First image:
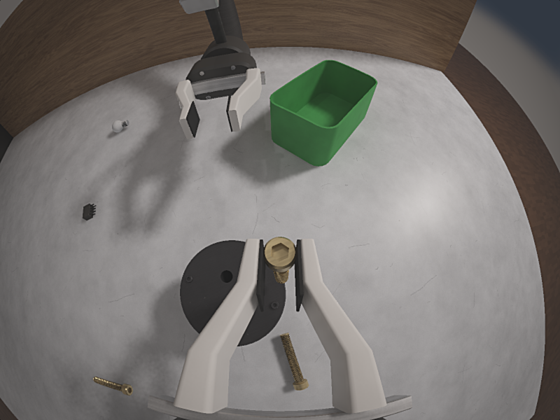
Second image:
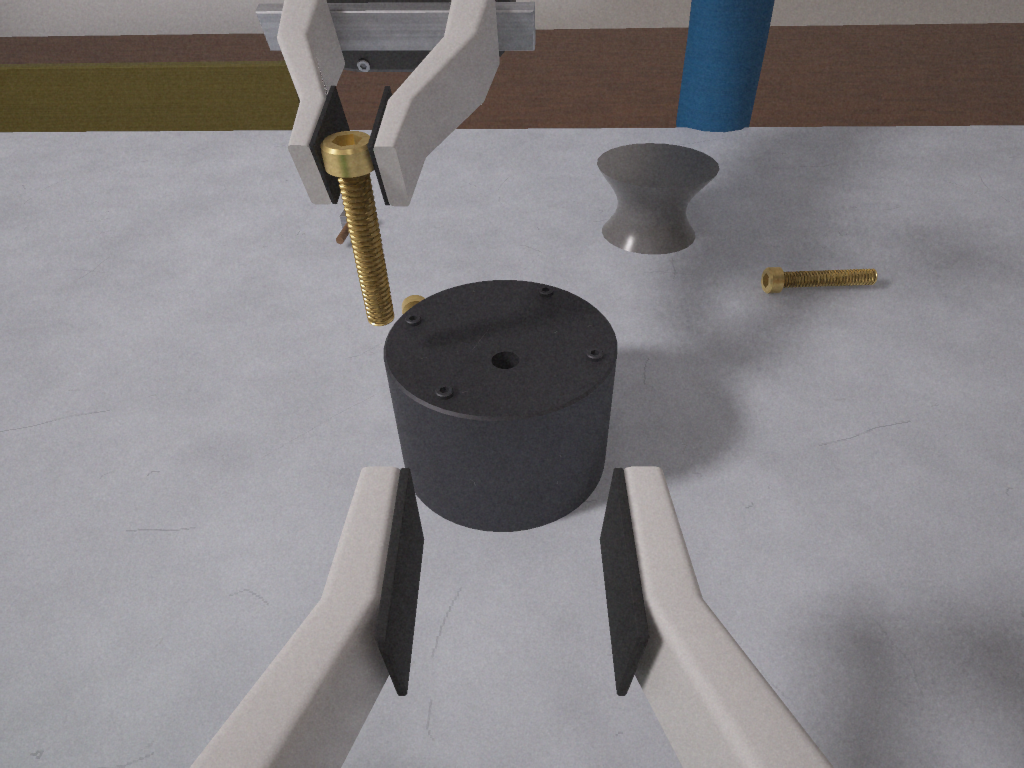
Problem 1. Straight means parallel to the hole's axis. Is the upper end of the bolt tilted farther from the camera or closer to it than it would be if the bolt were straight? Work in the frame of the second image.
closer

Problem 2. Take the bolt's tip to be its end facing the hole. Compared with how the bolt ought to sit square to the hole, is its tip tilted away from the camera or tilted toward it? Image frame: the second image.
Away from the camera

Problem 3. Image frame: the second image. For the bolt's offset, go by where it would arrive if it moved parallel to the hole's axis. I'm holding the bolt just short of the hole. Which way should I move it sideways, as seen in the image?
Right.

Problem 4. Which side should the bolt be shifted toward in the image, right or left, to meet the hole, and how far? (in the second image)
Right, 43 mm

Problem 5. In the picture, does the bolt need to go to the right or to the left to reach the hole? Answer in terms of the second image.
It needs to go to the right.

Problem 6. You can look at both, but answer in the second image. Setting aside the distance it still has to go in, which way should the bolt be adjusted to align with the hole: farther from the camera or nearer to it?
Nearer

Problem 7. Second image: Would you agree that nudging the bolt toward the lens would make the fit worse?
No

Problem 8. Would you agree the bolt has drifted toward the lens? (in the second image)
No
